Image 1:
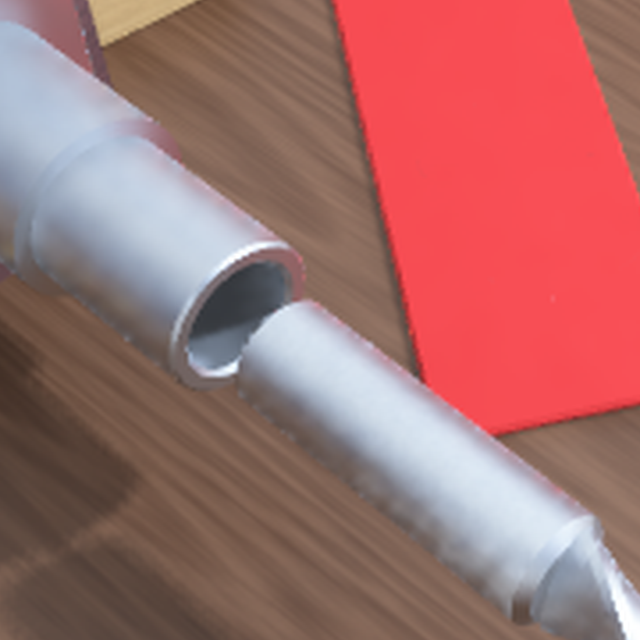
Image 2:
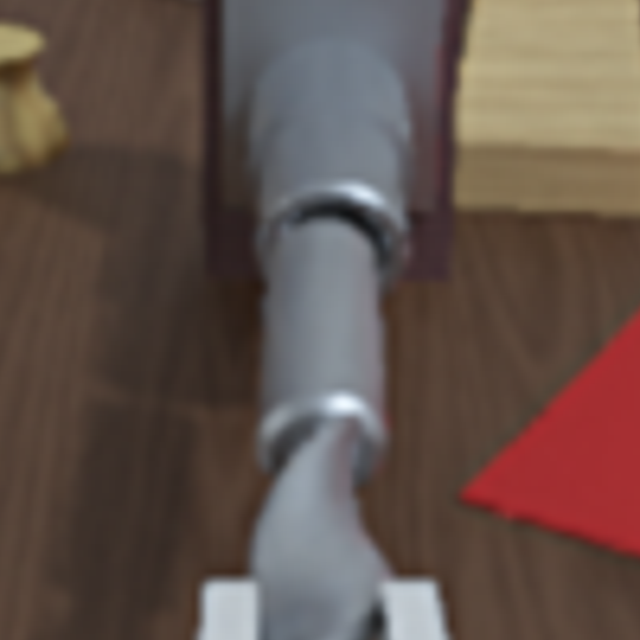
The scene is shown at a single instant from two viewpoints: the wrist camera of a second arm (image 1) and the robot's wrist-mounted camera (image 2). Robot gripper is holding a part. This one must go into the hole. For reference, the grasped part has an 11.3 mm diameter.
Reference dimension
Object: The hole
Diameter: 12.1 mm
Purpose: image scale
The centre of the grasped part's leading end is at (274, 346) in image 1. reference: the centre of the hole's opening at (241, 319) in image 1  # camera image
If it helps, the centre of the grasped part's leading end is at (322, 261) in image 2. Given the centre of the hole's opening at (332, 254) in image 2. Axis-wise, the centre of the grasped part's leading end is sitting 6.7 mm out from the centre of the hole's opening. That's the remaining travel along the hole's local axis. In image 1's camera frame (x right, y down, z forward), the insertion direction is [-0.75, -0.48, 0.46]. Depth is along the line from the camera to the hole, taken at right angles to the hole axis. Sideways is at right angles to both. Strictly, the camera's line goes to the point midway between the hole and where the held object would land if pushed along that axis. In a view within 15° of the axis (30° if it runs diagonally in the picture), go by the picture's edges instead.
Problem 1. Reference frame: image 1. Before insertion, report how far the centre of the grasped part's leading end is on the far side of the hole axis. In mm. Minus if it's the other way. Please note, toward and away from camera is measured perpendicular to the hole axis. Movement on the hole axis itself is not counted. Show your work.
Image 1: leading end at (274, 346), hole at (241, 319)
Image 2: leading end at (322, 261), hole at (332, 254)
Let g be the gap along the axis, d the offset away from image 1's camera, and s the offset downward in image 1
s ≈ 0.1 mm
In image 1 it looks 4.0 mm out along the axis: 0.83 g + 0.56 d = 4.0
In image 2 it looks 0.8 mm out along the axis: 0.46 g + 0.83 d + 0.32 s = 0.8
Solving: g = 6.7 mm, d = -2.8 mm
So: -2.8
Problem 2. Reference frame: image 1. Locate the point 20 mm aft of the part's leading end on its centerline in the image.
(421, 462)
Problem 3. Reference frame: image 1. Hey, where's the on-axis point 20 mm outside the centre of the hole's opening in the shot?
(383, 429)
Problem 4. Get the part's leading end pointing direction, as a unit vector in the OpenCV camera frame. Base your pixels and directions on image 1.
[-0.74, -0.48, 0.46]
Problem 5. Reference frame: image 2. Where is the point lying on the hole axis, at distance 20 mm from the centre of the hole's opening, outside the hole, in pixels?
(334, 341)
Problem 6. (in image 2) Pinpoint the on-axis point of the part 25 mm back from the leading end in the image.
(322, 380)
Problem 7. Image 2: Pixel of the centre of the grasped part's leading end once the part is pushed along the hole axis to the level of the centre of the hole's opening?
(322, 234)
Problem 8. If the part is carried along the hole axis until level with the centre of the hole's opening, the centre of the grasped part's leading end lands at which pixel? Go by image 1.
(228, 310)
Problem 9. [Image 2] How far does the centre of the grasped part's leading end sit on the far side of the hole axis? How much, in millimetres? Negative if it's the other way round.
-2.5
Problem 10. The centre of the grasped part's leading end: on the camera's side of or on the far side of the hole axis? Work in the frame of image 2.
camera's side
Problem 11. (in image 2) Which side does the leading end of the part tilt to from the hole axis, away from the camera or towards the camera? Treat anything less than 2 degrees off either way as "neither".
neither
